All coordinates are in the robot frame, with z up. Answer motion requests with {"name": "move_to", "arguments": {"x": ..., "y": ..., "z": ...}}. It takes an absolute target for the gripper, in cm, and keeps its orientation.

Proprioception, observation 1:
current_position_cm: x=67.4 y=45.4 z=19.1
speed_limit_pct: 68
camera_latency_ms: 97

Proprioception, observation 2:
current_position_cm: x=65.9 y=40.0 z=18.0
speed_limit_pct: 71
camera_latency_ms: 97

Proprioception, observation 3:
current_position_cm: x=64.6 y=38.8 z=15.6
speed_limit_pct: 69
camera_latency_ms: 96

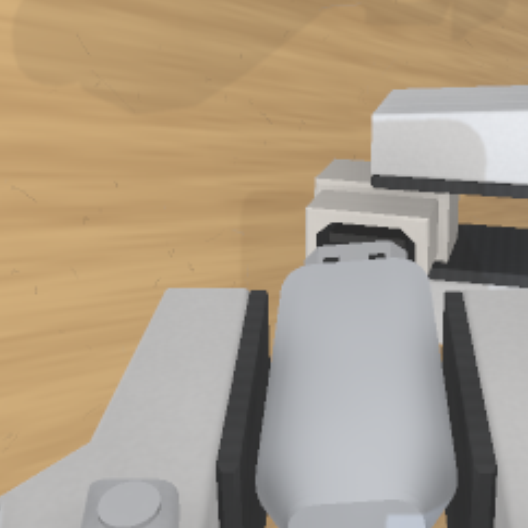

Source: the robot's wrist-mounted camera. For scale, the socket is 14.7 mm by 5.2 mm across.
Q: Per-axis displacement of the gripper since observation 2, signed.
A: x=-1.3 y=-1.2 z=-2.4
